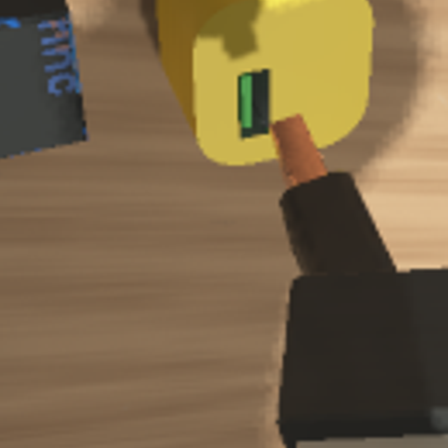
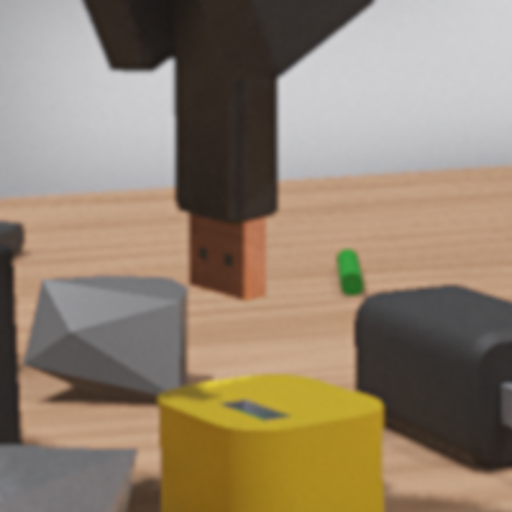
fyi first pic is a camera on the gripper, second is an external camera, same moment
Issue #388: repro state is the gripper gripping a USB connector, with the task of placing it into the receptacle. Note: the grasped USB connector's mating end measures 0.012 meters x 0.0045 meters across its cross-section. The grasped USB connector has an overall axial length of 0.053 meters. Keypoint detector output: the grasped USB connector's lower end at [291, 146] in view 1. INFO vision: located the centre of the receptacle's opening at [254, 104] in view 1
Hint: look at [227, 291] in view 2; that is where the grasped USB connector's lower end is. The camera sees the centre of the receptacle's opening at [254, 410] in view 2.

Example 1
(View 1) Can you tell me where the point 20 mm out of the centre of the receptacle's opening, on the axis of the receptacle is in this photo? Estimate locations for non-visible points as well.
[301, 193]

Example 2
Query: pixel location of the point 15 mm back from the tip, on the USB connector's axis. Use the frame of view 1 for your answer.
[327, 228]

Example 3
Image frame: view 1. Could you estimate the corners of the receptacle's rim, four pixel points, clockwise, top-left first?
[237, 74], [270, 68], [269, 133], [238, 139]

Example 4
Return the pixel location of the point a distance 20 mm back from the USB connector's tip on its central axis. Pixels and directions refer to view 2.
[225, 158]

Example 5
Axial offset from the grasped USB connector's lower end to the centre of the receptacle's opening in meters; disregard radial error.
0.017 m

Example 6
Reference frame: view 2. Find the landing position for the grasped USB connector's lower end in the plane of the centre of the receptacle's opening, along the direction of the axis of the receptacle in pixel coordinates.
[230, 402]

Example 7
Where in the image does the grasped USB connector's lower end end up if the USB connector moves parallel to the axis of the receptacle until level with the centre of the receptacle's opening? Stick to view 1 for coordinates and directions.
[251, 73]

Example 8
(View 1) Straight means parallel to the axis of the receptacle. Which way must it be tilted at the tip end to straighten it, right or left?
left

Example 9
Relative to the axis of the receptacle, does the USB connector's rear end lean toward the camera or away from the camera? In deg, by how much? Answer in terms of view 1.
4° away

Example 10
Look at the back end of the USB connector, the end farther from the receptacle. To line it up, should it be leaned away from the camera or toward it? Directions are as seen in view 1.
Toward it

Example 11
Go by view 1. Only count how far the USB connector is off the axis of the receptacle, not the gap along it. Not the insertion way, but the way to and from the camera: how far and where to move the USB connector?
6 mm farther from the camera

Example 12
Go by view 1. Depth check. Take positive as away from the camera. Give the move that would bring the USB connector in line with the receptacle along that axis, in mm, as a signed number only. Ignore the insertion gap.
+6

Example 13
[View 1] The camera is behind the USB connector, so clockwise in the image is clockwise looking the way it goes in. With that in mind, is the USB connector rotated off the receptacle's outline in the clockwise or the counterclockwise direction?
It's rotated off in the counterclockwise direction.

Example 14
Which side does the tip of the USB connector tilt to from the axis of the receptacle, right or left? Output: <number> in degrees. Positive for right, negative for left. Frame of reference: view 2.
-1

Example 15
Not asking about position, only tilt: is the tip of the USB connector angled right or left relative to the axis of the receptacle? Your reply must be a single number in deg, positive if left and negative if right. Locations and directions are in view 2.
1
